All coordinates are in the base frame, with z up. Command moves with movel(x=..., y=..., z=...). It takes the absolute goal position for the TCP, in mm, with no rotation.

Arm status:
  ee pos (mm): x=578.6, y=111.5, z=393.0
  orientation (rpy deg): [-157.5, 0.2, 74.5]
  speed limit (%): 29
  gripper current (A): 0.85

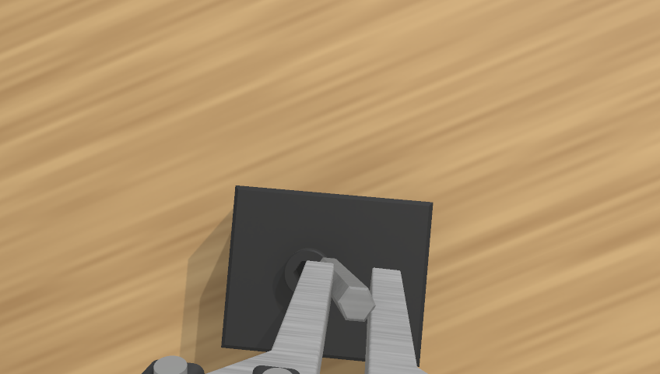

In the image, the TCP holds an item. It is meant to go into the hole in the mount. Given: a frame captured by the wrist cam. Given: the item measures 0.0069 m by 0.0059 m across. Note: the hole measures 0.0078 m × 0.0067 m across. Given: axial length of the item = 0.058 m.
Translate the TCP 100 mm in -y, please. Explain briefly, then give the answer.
Now at x=578.6, y=111.5, z=393.0
Move by x=0.0, y=-100.0, z=0.0
x: 578.6 + 0.0 = 578.6
y: 111.5 - 100.0 = 11.5
z: 393.0 + 0.0 = 393.0
Answer: movel(x=578.6, y=11.5, z=393.0)
